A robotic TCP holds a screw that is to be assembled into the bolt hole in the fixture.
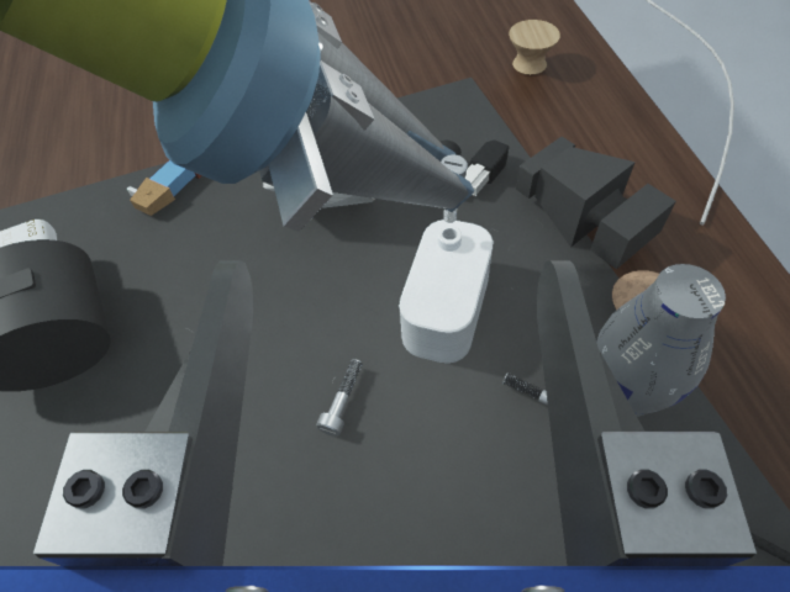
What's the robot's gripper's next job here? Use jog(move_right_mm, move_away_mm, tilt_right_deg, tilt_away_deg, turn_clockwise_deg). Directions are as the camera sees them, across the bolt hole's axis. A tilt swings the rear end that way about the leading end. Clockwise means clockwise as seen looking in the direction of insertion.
jog(0.2, -1.8, -1, 2, 0)
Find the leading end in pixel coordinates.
(450, 218)
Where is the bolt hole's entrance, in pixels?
(449, 234)
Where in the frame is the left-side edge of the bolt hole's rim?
(442, 233)
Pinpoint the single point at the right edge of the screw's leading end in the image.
(456, 219)
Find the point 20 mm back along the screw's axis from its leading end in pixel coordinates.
(451, 189)
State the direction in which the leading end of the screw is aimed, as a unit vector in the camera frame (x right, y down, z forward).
[0.04, 0.53, 0.85]
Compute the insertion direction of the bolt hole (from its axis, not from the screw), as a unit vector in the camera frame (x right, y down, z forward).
[0.05, 0.56, 0.83]
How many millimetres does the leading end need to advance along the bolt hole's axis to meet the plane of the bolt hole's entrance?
8.8 mm
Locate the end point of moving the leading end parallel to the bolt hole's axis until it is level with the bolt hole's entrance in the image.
(449, 231)
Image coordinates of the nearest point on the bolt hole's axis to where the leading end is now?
(450, 221)
